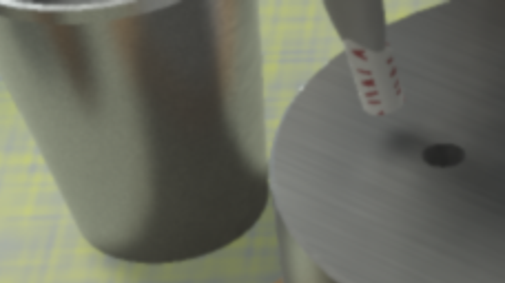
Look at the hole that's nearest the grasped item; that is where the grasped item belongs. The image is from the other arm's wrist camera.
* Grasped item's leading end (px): (384, 103)
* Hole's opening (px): (443, 155)
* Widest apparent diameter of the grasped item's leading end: 42 px
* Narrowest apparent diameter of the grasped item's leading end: 22 px
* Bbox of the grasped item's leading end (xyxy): [363, 91, 404, 115]
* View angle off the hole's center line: 57°
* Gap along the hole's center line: 3.6 mm
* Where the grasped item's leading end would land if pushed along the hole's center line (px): (386, 129)
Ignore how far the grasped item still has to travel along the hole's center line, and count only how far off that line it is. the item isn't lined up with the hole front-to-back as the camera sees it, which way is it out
back, away from the camera
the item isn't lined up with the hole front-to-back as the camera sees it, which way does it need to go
forward, toward the camera
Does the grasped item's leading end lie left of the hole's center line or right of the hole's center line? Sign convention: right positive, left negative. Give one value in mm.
-6.6
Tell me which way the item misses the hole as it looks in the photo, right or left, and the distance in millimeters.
Left, 6.6 millimeters
